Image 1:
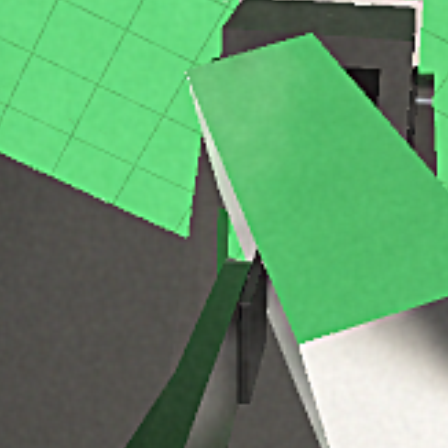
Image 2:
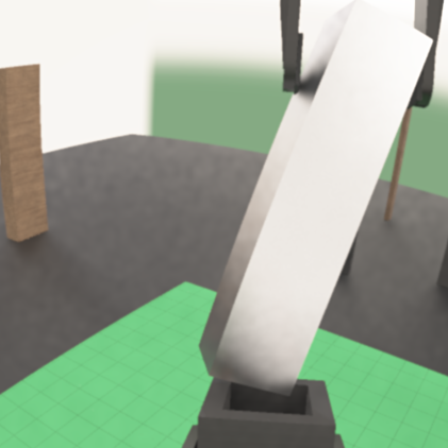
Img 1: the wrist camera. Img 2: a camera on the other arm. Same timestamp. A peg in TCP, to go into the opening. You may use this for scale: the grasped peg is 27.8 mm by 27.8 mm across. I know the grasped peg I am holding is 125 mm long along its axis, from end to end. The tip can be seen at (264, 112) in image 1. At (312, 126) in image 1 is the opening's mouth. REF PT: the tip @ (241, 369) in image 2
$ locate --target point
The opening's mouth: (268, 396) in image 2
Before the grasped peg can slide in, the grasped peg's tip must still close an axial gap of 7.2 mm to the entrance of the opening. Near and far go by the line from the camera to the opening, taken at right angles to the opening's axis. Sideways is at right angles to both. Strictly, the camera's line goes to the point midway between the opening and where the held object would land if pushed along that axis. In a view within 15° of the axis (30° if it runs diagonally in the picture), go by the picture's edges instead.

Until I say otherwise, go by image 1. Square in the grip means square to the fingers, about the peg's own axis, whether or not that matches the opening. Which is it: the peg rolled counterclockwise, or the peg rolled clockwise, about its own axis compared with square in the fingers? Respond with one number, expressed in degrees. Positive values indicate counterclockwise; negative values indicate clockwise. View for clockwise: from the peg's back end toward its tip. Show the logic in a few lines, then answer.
Across its tip, its midline runs from (202, 130) to (326, 93)
Square in the fingers, that would run from (199, 113) to (328, 111)
So it's rolled about 16° counterclockwise
Answer: 16
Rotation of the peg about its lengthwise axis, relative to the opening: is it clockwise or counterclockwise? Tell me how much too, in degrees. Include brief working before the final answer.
Across its tip, its midline runs from (202, 130) to (326, 93)
Matched to the opening, that would run from (199, 113) to (328, 111)
So it's rolled about 16° counterclockwise
Answer: 16° counterclockwise
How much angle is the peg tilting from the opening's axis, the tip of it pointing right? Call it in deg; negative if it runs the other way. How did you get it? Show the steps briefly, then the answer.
Tip at (264, 112)
50 mm back along its center line: (311, 193)
If it were straight, that would be at (228, 195)
The difference has a component of 77.4 px right
At about 5.69 px/mm, that's 77.4 / 5.69 = 13.6 mm
Its back end leans asin(13.6 / 50) = 16° that way, so its tip points left
Answer: -16
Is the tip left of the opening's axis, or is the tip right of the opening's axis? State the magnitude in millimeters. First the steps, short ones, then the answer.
Tip at (264, 112), opening at (312, 126)
Gap along the axis ≈ 7.2 mm
Pushed straight in, it lands at (269, 102)
Its miss has a component of 49.0 px left
Scale that way ≈ 4.59 px/mm
Offset = 49.0 / 4.59 = 10.7 mm
Answer: 10.7 mm left
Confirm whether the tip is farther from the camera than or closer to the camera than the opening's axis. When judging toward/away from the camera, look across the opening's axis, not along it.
closer
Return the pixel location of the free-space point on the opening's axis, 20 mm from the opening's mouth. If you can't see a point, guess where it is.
(303, 156)
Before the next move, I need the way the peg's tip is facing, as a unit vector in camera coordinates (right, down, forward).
[-0.30, -0.30, 0.91]
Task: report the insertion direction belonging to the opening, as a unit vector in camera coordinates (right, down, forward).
[-0.01, -0.30, 0.95]
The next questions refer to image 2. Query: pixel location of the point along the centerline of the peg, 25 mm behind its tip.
(267, 301)
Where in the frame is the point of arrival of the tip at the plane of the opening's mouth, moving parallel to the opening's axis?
(240, 389)
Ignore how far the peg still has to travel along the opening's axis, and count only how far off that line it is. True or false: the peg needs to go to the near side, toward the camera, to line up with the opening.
True
